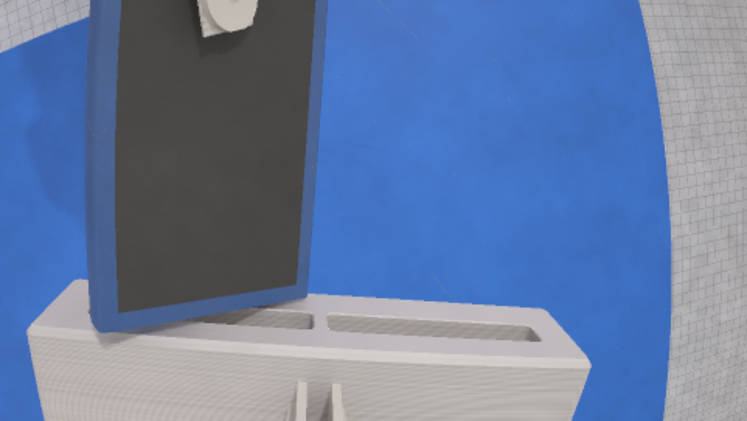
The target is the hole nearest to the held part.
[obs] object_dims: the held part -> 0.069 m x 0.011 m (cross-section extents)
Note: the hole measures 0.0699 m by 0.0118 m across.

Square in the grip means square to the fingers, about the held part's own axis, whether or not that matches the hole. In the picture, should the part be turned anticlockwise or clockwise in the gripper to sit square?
anticlockwise
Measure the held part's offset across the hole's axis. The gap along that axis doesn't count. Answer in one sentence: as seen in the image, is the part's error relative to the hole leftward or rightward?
Its error is rightward.
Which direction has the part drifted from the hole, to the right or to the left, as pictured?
It has drifted to the right.
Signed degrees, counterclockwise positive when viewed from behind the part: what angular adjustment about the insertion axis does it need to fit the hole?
-36
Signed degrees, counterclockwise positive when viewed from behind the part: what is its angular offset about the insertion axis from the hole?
+36
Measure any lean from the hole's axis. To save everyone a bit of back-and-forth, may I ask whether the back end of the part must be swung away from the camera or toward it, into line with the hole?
Toward
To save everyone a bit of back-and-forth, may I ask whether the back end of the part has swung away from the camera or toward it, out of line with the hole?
Away
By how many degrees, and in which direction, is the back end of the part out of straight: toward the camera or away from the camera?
5°, away from the camera
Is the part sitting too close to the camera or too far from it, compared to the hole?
Too close
